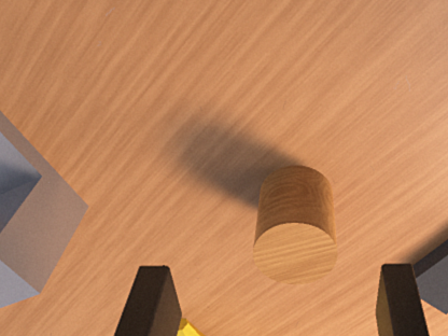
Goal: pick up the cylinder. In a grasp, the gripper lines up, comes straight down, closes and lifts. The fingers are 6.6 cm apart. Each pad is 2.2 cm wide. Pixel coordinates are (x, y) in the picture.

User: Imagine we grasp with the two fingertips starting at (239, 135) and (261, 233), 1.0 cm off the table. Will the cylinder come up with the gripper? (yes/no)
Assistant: no
